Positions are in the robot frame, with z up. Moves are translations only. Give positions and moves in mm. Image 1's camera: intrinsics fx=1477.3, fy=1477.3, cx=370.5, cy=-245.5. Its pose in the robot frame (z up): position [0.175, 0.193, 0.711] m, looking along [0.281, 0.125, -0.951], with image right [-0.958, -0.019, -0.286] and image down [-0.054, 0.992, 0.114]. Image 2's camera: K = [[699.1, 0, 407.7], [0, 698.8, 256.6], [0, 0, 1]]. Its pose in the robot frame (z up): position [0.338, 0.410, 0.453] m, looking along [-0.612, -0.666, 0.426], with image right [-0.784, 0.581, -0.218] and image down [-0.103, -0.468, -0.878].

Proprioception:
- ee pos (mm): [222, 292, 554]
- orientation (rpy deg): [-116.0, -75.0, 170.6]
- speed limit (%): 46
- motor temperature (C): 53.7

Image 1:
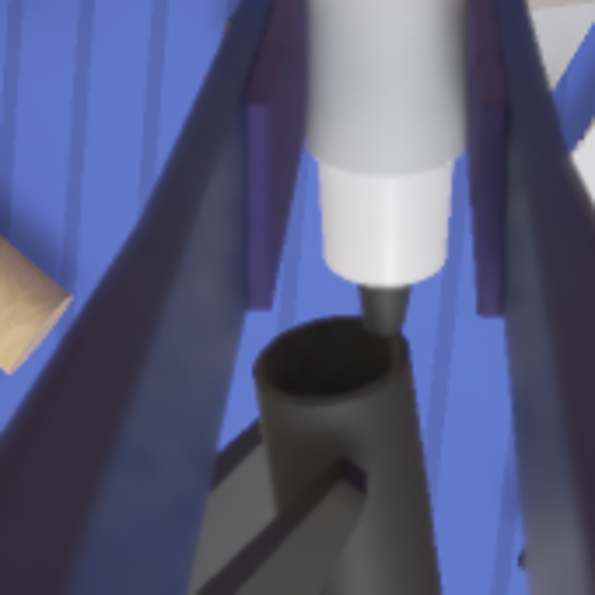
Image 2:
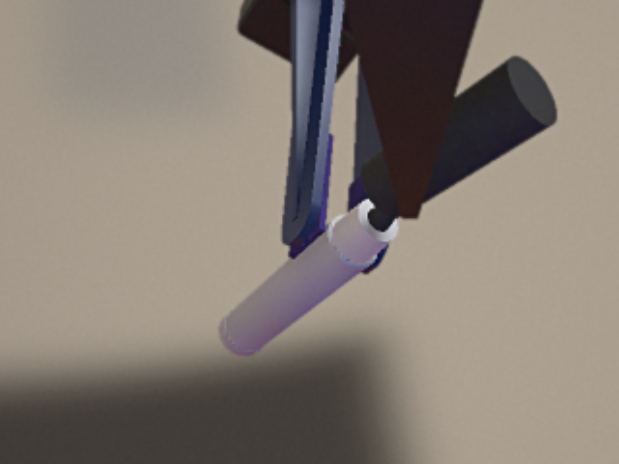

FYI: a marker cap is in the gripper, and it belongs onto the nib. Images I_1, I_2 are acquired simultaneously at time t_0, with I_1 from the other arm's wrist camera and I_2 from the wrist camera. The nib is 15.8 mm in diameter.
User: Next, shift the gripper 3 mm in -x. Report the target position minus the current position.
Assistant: [-3, 0, 0]
